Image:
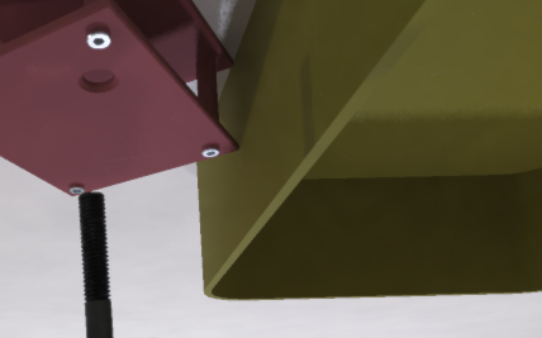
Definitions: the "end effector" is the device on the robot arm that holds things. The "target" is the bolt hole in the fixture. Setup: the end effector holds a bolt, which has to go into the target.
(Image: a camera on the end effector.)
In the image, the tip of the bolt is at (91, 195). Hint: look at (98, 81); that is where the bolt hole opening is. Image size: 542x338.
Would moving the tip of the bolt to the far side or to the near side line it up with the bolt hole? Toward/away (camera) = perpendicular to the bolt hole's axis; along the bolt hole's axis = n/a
far side
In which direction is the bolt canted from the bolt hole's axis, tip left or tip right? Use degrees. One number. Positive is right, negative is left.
-1.8
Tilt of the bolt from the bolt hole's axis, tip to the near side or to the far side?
near side
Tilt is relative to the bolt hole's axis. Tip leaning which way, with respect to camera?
Toward the camera.
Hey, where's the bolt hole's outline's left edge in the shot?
(82, 82)
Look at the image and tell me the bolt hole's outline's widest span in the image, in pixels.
32 px
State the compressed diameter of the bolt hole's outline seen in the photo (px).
18 px
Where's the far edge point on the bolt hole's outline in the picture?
(98, 90)
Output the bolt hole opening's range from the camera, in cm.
13.5 cm
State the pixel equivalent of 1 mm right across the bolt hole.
5.0
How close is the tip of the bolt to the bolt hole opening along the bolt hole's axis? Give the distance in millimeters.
27 mm
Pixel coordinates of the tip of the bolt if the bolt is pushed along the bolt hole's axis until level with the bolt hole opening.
(87, 58)
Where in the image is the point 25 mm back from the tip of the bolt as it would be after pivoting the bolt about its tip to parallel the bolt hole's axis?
(95, 331)
